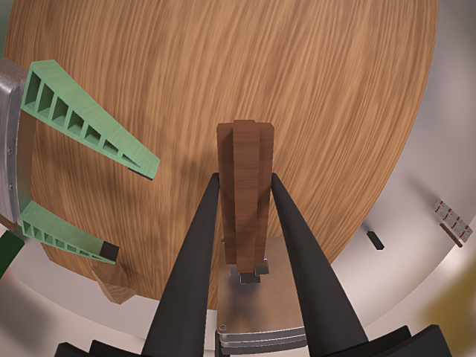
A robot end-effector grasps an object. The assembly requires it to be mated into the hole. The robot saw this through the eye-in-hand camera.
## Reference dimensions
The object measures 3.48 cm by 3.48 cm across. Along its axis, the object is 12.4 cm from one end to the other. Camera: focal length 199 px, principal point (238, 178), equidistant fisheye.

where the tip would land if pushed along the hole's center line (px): (243, 271)
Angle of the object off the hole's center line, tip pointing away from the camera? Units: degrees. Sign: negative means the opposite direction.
-1
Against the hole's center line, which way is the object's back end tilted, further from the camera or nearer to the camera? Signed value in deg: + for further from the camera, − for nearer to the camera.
+1
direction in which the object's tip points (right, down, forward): [0.01, 0.89, 0.46]
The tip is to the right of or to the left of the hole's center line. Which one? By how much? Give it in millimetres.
left, 5.5 mm
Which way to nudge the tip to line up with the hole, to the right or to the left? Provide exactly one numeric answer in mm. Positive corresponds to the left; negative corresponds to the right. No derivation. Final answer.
-5.5
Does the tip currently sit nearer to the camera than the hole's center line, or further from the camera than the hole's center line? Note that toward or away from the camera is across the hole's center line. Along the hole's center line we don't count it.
nearer
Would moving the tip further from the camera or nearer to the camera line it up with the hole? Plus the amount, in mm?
further, 5.6 mm
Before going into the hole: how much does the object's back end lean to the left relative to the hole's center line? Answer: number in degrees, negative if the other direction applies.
+1
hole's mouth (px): (249, 267)
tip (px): (244, 258)
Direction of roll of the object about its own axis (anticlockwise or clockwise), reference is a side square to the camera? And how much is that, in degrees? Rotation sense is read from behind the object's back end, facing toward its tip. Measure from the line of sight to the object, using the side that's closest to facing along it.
anticlockwise, 3°
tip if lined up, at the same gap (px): (250, 254)
